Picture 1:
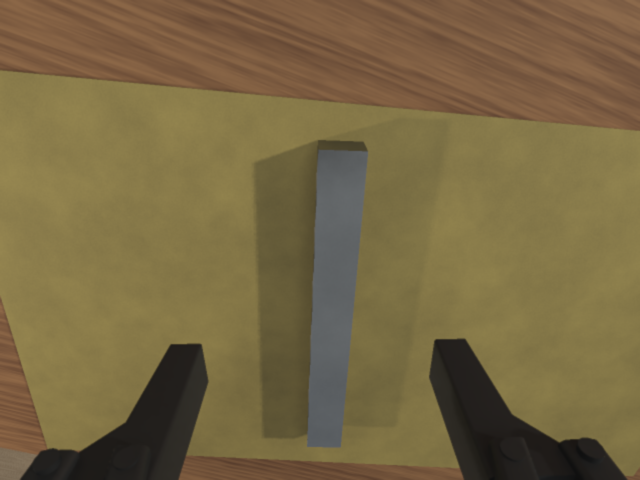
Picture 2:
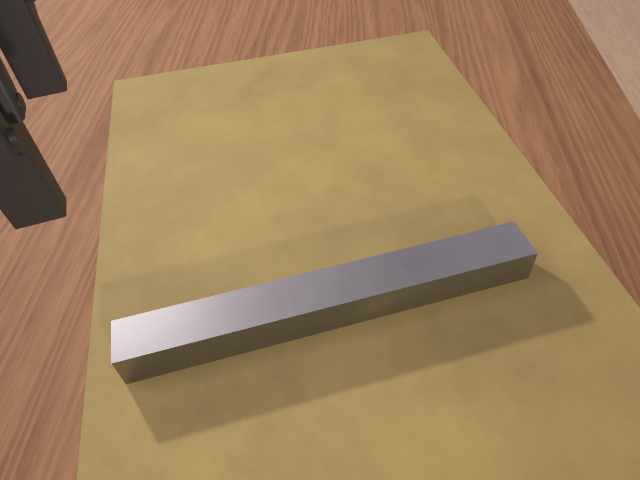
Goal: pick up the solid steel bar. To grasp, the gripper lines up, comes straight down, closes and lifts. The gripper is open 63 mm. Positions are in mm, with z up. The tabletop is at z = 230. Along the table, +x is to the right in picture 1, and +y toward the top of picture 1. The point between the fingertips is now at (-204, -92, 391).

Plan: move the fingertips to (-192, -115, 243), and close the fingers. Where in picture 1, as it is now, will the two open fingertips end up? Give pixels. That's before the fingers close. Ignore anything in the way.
(285, 222) and (385, 220)

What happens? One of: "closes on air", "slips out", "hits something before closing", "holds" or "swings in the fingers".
swings in the fingers
